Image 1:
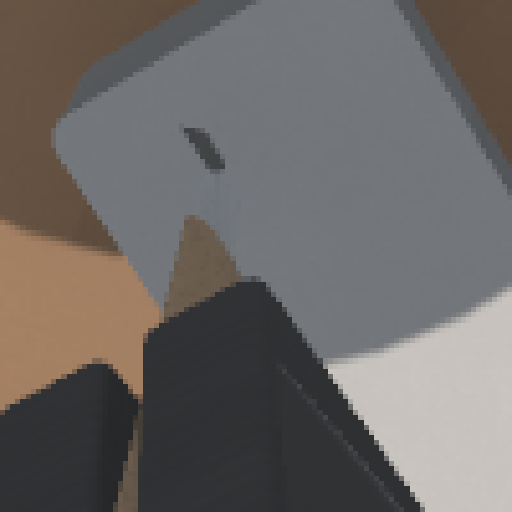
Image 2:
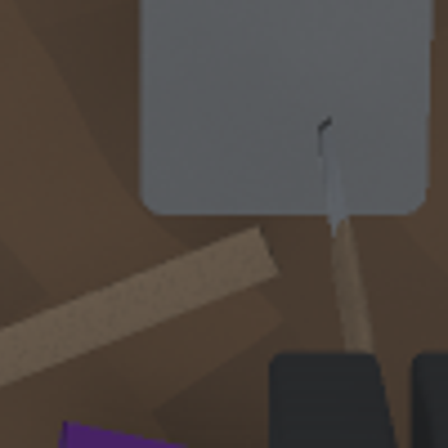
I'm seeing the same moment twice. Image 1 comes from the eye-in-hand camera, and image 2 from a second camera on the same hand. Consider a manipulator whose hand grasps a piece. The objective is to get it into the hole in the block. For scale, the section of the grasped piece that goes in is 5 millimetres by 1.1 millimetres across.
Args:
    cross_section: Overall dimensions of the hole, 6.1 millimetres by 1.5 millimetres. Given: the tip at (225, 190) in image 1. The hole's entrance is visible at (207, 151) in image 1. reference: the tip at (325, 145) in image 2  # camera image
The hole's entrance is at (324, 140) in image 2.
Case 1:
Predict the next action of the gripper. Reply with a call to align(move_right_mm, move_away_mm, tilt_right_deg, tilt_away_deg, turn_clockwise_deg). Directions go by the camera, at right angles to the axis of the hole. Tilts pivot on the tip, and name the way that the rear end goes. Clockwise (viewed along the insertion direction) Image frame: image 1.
align(-2.1, -1.6, 0, 0, 0)
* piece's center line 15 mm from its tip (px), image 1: (213, 255)
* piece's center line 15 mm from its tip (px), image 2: (344, 254)
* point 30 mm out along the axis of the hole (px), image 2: (364, 377)
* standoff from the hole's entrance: 0.43 cm
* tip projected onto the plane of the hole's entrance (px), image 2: (320, 118)
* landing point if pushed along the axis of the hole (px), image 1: (228, 174)
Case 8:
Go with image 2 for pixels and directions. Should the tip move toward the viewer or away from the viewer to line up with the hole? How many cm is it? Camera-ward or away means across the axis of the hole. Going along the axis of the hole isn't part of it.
0.26 cm away
